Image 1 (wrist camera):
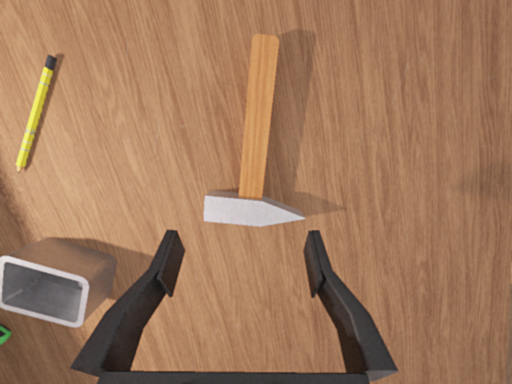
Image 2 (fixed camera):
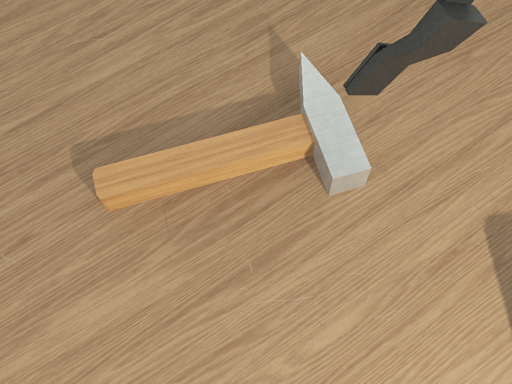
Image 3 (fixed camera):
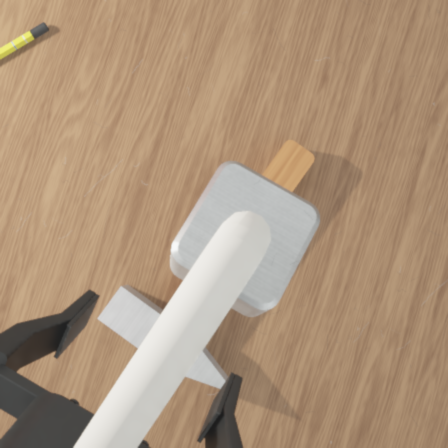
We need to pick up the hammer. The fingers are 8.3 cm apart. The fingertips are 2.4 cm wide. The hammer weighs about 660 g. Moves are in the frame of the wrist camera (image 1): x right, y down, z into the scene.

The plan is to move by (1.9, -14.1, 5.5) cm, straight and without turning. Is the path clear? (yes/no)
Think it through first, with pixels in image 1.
Path of the gripper's tip: (243, 240) to (267, 74)
Height above the table: 12.8 cm to 4.3 cm
Nothing is in the way.
Answer: yes
